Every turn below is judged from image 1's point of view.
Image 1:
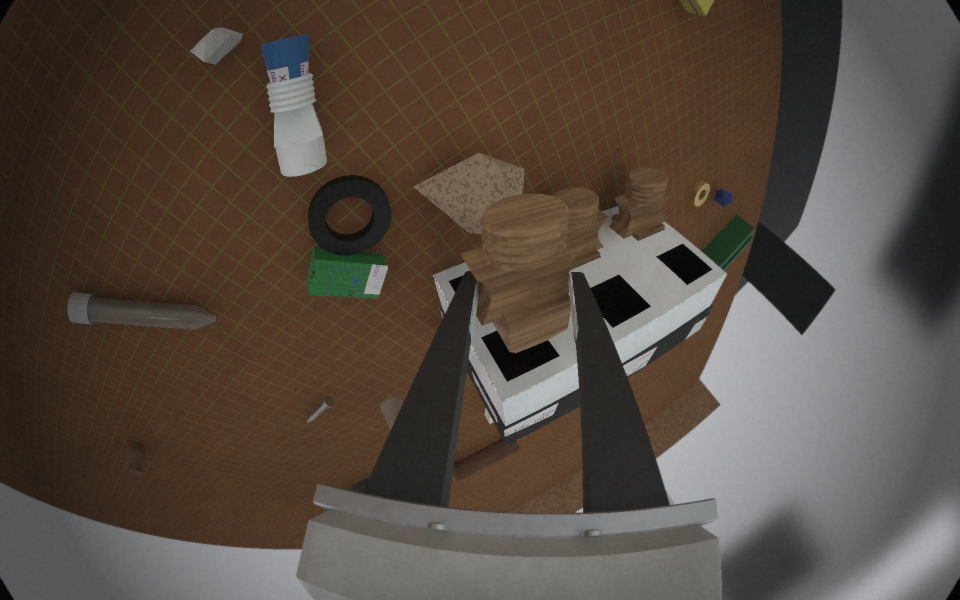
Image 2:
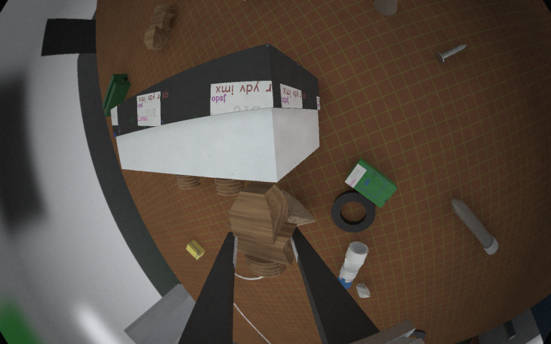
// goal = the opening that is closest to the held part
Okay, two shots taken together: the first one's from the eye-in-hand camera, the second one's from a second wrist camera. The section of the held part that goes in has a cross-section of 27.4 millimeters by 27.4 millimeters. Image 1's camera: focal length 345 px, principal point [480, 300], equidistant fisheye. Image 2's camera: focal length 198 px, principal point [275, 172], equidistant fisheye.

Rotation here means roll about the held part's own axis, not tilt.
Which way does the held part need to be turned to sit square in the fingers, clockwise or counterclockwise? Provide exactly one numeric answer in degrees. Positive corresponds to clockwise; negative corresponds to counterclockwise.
28
